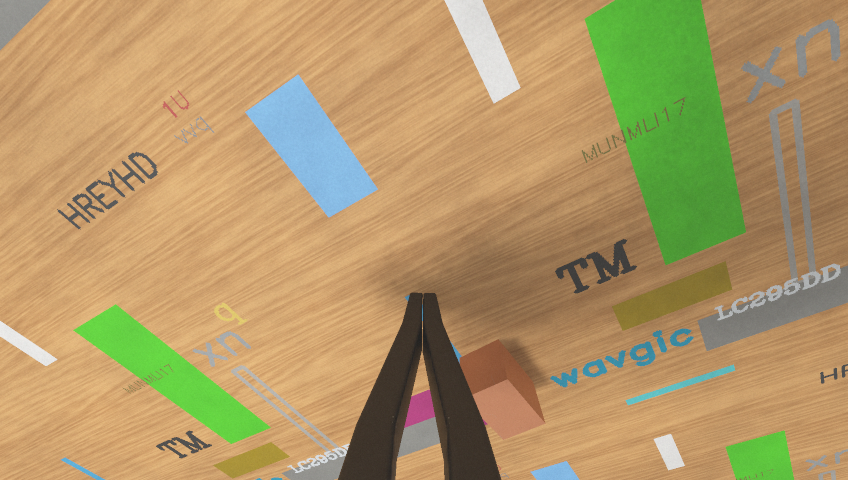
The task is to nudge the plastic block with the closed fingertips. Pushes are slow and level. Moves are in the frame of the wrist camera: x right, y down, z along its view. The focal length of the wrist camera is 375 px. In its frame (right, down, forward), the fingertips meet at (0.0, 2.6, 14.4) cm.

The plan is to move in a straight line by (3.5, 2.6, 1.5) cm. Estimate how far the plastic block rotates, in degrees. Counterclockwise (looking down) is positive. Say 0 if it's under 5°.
-32

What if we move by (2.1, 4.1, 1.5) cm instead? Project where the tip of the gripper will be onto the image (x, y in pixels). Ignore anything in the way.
(473, 399)

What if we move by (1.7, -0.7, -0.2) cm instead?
(466, 291)

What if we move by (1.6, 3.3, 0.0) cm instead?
(465, 395)

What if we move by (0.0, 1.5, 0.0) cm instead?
(422, 348)

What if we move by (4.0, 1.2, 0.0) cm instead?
(527, 340)
